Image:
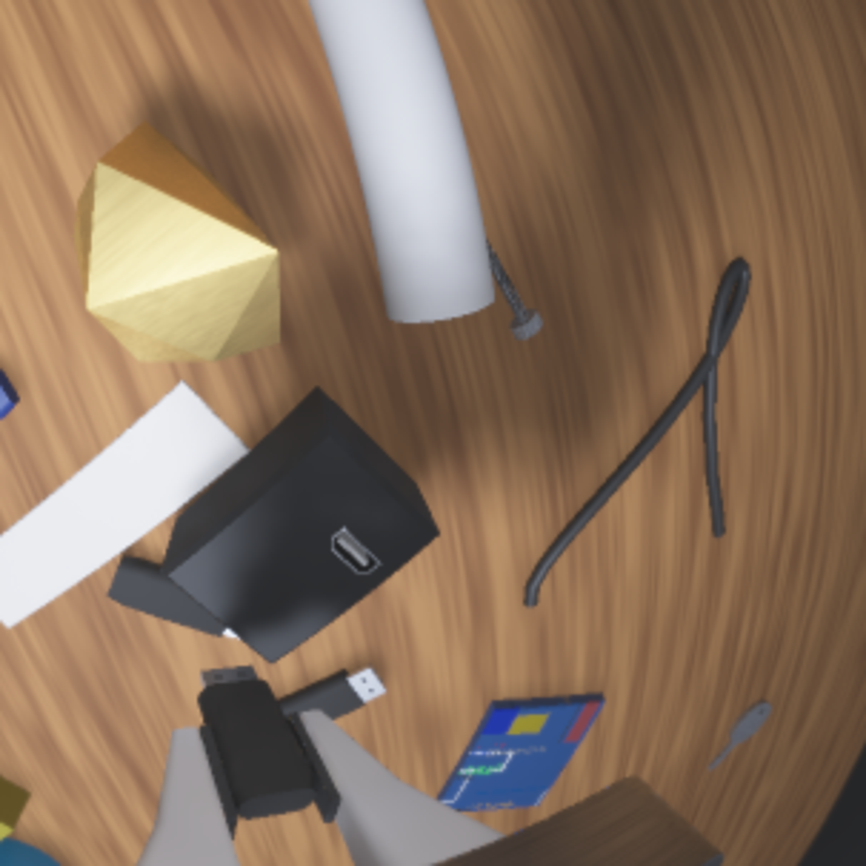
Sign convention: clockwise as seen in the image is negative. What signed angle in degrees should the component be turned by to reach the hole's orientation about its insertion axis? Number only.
-42.2
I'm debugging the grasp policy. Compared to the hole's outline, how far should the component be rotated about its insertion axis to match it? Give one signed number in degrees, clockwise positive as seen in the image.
42.2°
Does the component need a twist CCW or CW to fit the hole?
It needs a 42.2° twist CW.
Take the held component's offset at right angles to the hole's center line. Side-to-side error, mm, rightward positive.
-33.7 mm
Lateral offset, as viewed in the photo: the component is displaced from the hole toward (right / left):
Left
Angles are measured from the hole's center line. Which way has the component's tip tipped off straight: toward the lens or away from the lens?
Away from the lens, by 4.5°.
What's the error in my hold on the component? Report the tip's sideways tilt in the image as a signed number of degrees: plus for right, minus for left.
-18.1°
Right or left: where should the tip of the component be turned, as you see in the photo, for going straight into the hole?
right
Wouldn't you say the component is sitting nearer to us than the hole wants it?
No
